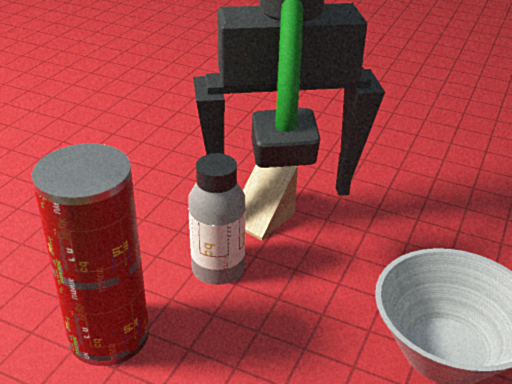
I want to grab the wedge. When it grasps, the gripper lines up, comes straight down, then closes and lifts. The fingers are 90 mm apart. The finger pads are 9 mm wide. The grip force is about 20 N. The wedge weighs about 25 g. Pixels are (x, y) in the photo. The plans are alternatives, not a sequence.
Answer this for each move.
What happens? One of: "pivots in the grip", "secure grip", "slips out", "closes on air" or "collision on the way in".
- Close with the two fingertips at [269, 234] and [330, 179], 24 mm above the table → closes on air
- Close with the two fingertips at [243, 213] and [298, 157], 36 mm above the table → collision on the way in
